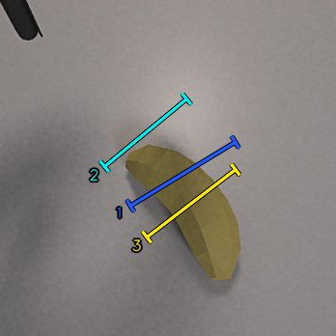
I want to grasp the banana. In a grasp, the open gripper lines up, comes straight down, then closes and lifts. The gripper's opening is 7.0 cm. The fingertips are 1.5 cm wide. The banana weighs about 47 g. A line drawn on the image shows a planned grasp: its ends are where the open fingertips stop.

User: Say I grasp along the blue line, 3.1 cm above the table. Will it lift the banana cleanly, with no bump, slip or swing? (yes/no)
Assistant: no
